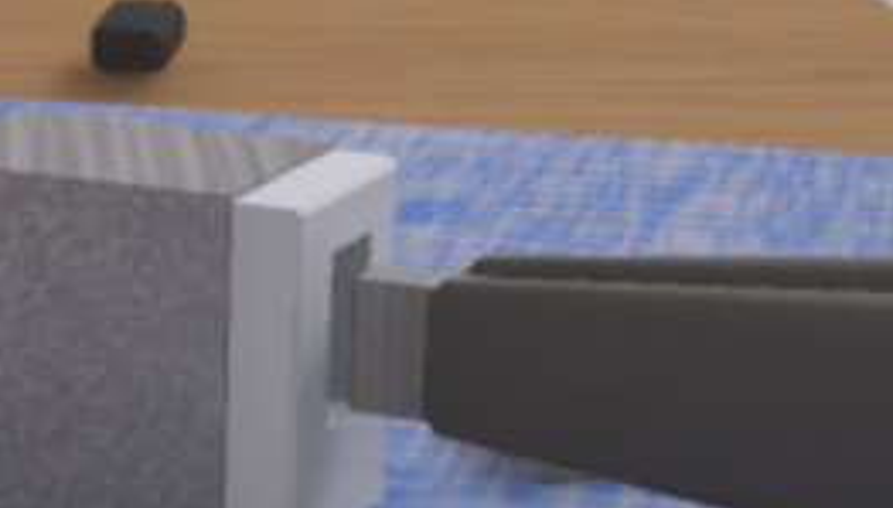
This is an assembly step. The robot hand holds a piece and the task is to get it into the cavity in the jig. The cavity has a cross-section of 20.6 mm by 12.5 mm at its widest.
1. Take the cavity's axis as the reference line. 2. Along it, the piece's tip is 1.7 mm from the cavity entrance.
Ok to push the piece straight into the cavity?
Yes. It's lined up and straight, so push it straight in.

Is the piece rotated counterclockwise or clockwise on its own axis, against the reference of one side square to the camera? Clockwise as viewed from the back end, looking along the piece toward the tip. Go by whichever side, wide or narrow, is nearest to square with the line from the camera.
counterclockwise

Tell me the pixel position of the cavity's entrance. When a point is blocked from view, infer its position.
(348, 330)

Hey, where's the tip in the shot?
(359, 337)

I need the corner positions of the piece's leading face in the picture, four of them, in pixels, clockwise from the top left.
(352, 281), (371, 269), (366, 391), (347, 405)

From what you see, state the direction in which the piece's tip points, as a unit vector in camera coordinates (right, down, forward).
[-0.92, -0.16, 0.35]

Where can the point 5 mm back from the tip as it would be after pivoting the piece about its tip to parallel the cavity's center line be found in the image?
(400, 342)

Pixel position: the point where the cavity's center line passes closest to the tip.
(362, 332)

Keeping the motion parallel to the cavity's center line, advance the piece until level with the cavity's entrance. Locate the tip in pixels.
(345, 335)

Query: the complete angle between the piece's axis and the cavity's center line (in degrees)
0°
